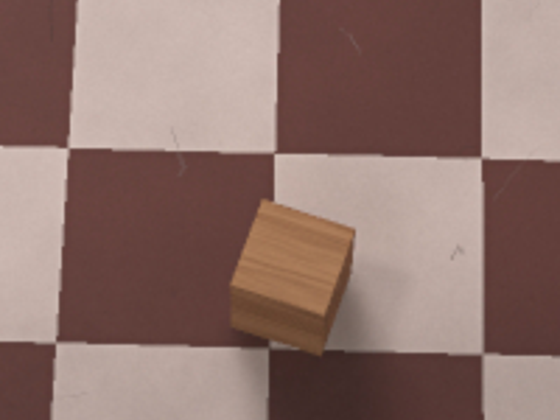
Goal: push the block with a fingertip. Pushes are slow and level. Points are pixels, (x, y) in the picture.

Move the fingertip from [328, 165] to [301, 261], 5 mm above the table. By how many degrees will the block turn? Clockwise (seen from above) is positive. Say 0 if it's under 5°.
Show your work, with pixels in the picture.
In the picture, it goes mostly down.
The center of mass is at [292, 278]. Projected to the push's height, it's at [291, 292].
The push's line passes through the center of mass.
Pushing down, through the center of mass, slides it with almost no turn.
Answer: 0
